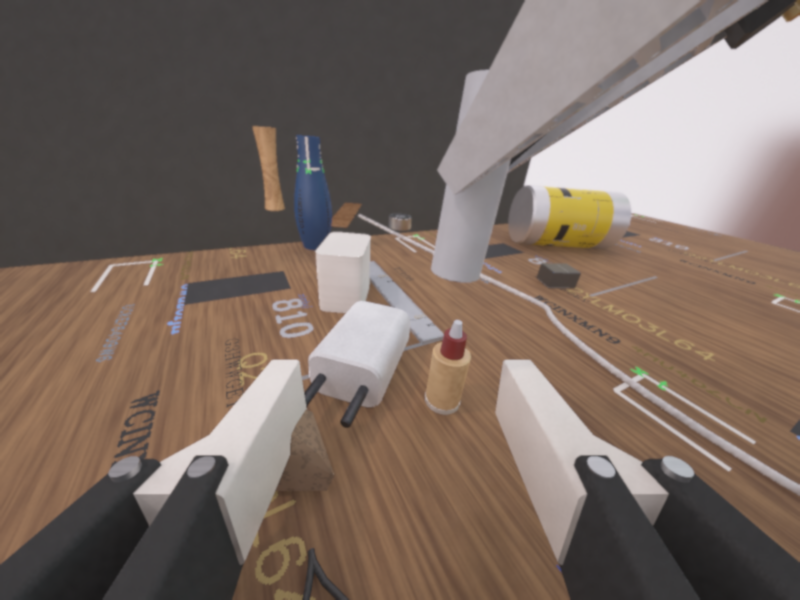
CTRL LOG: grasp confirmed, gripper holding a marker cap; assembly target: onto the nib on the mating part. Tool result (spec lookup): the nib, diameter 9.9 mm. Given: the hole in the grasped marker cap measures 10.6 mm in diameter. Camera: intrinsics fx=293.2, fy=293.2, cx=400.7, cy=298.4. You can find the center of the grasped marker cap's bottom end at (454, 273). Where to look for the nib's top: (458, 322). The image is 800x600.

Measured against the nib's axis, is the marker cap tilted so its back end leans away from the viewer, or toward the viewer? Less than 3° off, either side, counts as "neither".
Away
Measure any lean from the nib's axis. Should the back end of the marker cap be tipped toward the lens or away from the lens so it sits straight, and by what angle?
Toward the lens, 5°
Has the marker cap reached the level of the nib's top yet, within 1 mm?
No
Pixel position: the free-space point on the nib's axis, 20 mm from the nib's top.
(468, 274)
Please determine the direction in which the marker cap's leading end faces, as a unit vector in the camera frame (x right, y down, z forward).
[-0.13, 0.89, 0.43]
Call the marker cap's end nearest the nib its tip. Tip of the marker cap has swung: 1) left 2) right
1
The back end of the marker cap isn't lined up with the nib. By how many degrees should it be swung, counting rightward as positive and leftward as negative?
-2°
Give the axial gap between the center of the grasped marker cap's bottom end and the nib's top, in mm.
29.3
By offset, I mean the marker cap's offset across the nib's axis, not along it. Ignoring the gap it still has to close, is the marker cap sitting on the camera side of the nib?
Yes
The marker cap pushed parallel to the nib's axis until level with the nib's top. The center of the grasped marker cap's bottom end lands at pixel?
(439, 357)
